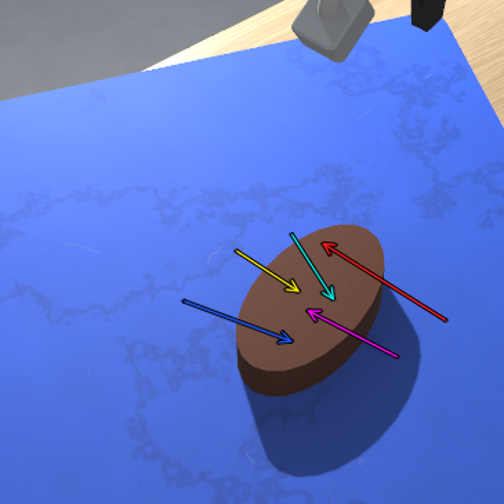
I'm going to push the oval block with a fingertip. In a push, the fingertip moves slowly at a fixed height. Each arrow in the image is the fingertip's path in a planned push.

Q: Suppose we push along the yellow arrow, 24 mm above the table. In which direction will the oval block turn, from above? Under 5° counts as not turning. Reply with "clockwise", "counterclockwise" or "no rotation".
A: no rotation
